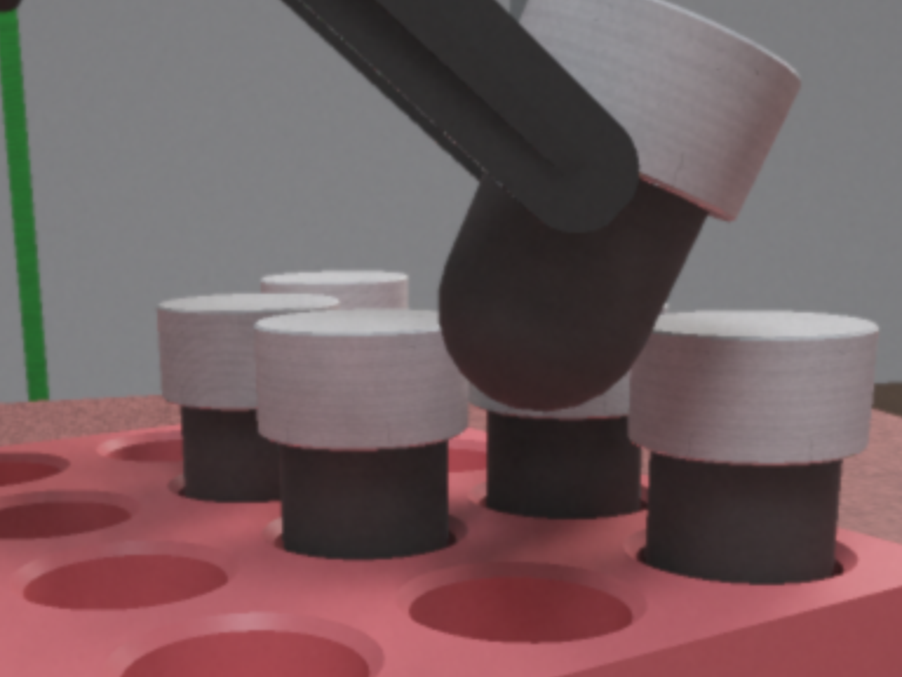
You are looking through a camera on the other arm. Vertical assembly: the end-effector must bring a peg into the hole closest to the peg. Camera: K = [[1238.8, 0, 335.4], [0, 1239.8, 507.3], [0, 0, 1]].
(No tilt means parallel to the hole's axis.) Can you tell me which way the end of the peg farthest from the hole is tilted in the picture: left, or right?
Right
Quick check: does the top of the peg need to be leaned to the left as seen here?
Yes.
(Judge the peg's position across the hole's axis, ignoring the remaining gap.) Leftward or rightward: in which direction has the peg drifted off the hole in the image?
Leftward
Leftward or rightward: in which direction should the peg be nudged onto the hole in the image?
Rightward
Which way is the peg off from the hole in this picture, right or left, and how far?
Left, 3 mm
